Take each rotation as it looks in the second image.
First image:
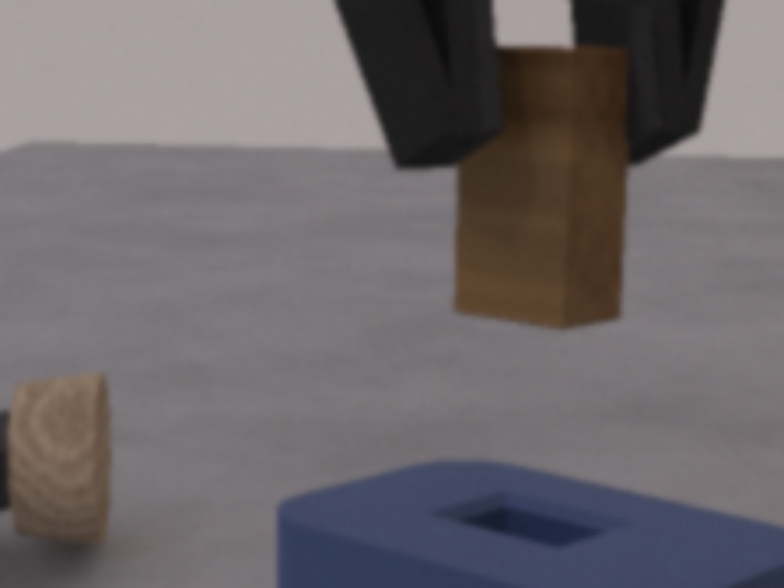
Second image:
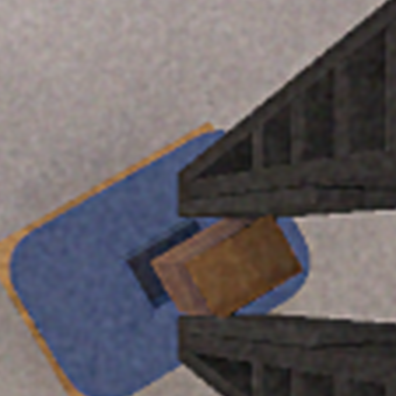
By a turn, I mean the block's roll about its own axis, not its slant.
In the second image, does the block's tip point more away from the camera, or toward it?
away

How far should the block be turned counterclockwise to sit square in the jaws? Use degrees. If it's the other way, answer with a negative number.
-30
